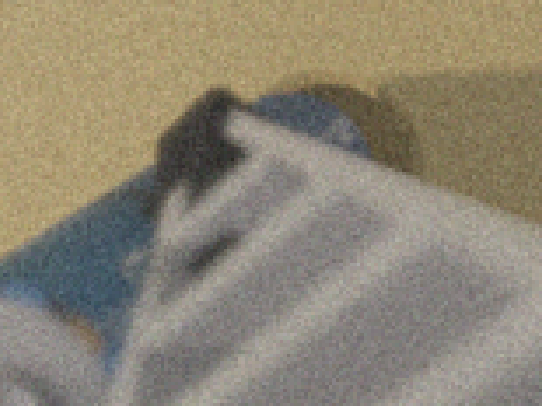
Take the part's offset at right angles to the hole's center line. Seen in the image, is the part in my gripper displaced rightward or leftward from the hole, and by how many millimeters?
Leftward, 1 mm

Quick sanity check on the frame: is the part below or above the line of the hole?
Above

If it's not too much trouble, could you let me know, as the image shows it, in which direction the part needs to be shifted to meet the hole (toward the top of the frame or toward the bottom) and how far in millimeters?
Toward the bottom of the frame, 1 mm
